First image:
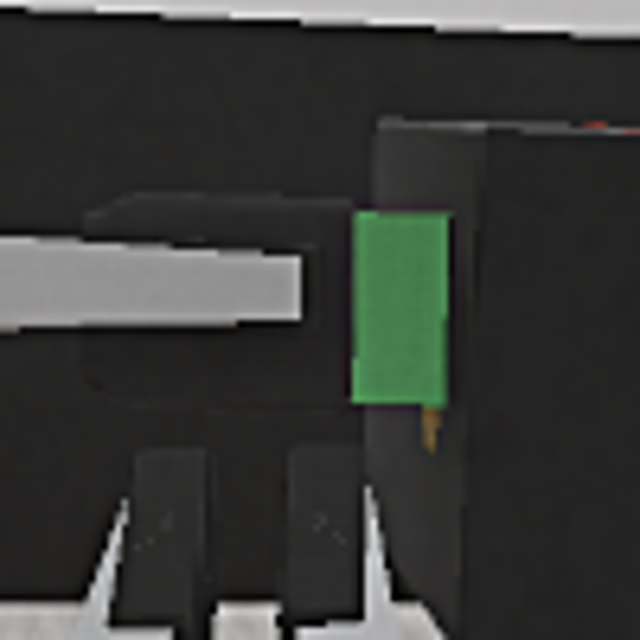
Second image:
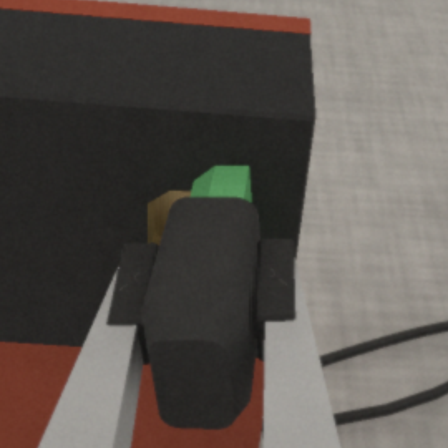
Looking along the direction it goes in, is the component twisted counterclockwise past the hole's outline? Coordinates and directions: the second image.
Yes.
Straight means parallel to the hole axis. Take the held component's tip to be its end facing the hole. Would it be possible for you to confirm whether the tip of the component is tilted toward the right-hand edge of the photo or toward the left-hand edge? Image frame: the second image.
It is tilted toward the right-hand edge.
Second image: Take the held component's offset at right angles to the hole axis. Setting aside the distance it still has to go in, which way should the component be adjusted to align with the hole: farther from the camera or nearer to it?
Farther
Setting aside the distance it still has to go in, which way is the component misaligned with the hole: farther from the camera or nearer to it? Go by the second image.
Nearer
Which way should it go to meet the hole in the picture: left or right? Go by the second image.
Left
